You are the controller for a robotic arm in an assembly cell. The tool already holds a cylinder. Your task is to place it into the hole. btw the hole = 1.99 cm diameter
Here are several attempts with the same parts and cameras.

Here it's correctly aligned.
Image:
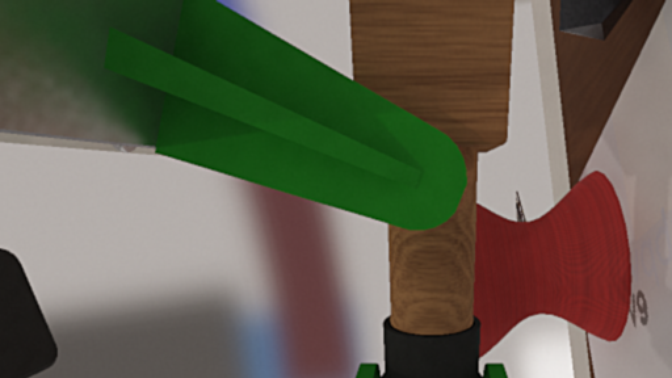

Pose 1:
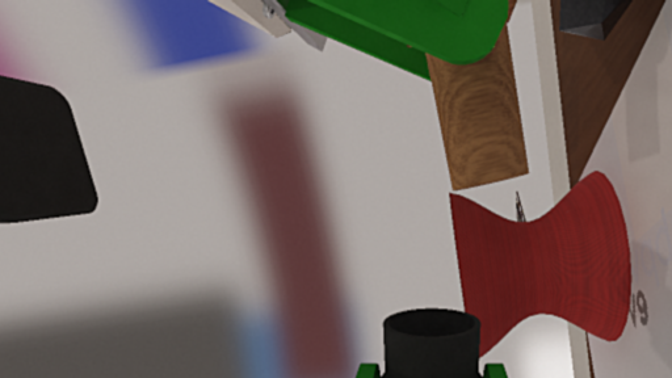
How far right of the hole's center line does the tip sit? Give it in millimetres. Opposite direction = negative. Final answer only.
+13.0

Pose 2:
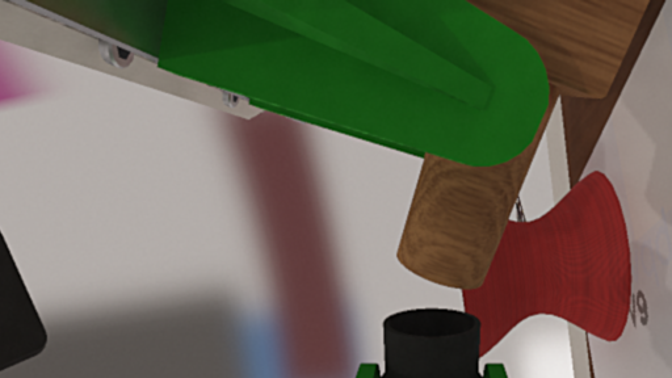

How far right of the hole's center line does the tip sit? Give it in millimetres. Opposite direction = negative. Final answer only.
+1.8

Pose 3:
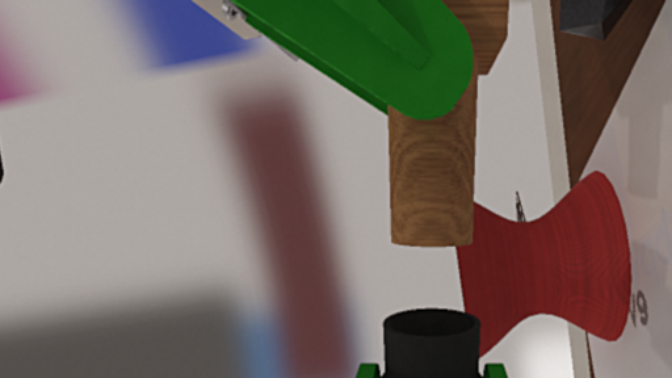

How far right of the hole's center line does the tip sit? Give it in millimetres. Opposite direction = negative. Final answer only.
0.0

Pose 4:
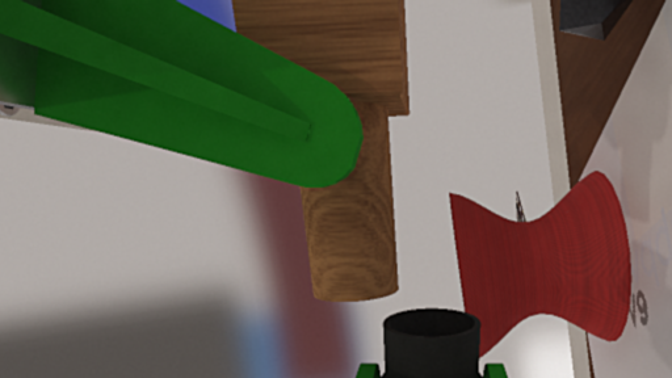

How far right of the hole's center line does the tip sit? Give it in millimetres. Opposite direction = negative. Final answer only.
-16.7

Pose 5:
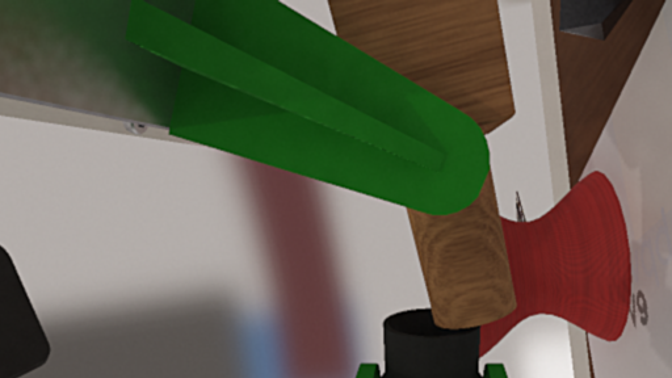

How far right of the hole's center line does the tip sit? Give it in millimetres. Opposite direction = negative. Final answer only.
+9.8

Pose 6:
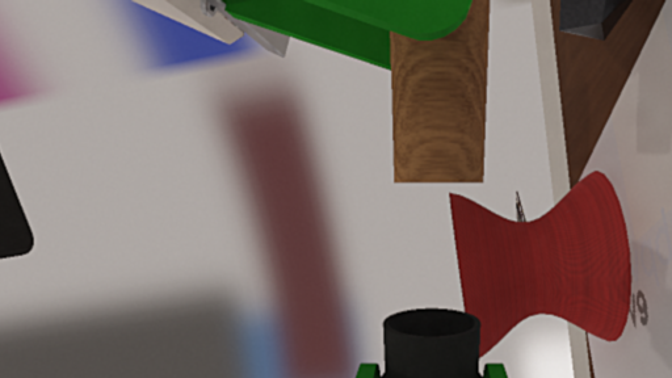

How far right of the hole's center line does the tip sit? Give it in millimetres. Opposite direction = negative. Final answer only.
+1.4

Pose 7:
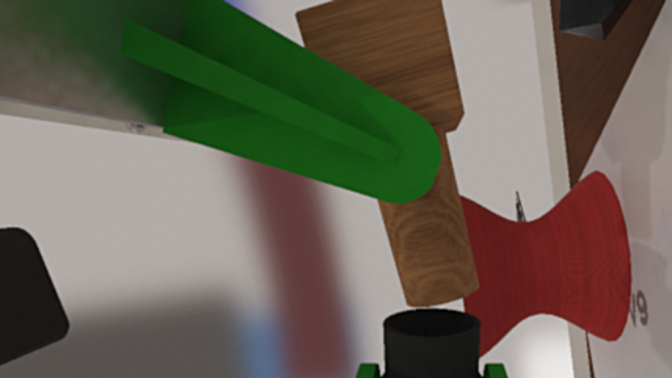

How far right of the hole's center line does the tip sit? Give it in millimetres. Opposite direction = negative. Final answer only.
+2.5
